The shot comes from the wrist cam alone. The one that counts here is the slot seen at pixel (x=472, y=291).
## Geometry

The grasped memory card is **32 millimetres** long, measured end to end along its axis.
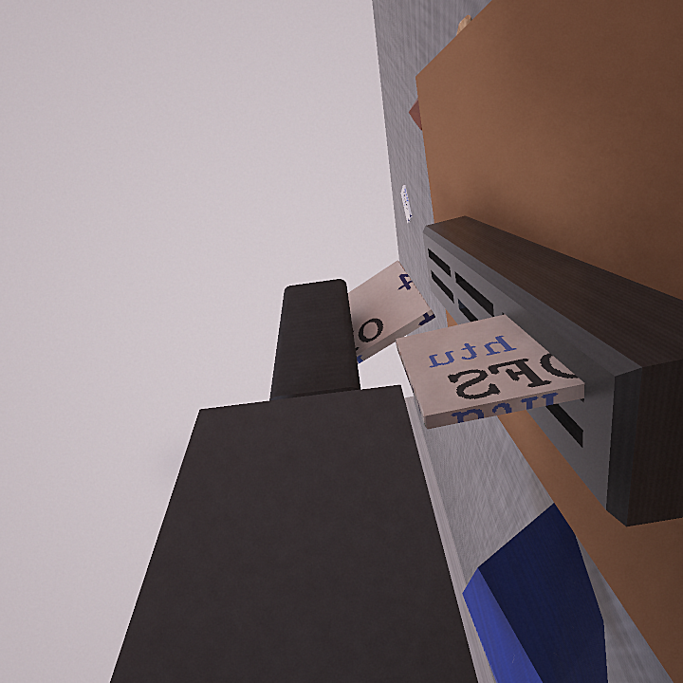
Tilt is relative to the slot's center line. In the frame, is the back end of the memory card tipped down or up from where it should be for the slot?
down
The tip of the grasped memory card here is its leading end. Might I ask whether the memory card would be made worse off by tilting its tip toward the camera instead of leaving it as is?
Yes
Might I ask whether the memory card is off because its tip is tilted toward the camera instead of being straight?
Yes
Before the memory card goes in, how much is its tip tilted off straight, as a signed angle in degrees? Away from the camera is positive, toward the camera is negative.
-7.4°
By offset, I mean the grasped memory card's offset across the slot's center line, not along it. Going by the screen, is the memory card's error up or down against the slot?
The error is up on the screen.
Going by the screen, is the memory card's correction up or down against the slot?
The correction is down on the screen.
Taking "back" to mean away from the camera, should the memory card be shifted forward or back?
back
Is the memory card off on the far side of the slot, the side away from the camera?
No
